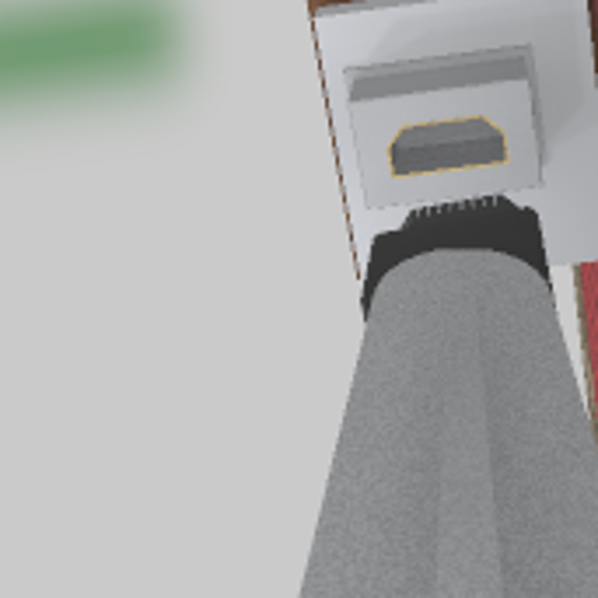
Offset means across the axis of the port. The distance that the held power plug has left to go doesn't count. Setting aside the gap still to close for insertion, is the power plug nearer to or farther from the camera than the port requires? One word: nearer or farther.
farther
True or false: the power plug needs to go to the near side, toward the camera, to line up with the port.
True
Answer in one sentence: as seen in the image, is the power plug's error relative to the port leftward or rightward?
Its error is rightward.
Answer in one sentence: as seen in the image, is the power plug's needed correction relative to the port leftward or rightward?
Its needed correction is leftward.
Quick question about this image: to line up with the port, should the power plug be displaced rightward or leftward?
It should be displaced leftward.
